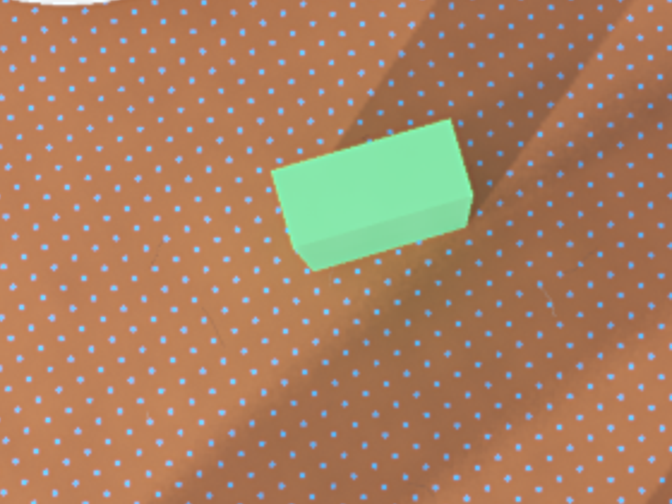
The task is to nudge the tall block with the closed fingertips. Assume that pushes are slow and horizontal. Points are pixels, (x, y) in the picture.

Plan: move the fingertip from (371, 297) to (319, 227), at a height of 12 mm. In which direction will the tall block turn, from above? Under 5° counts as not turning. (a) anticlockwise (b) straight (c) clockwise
c
